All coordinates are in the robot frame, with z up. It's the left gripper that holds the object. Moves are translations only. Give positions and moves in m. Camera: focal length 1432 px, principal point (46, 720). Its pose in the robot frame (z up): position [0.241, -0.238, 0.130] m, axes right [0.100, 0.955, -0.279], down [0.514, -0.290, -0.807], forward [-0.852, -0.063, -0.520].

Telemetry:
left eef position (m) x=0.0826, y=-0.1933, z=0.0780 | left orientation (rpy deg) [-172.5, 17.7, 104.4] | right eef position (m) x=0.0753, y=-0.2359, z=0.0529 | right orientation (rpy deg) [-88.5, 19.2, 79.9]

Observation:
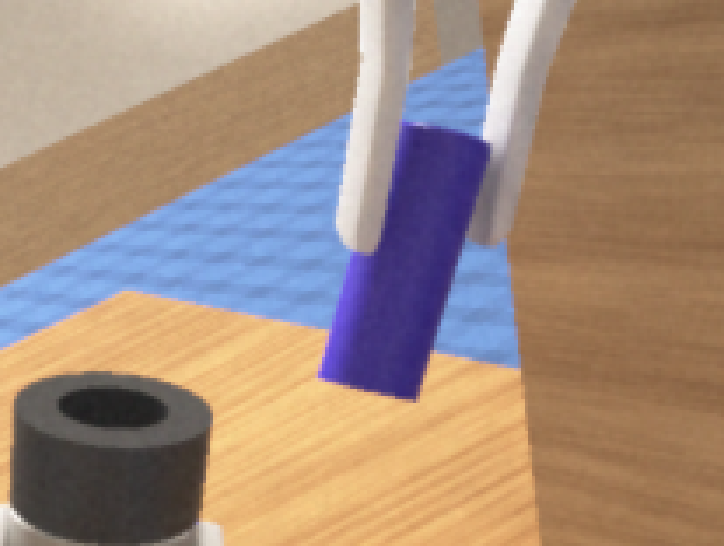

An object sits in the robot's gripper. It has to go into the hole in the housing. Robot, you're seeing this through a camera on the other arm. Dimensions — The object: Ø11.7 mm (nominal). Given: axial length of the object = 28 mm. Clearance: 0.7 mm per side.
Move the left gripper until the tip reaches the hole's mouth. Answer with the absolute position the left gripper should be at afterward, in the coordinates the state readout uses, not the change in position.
x=0.0776, y=-0.2216, z=0.0834
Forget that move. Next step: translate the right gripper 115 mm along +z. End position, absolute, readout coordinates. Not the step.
x=0.0753, y=-0.2359, z=0.1679
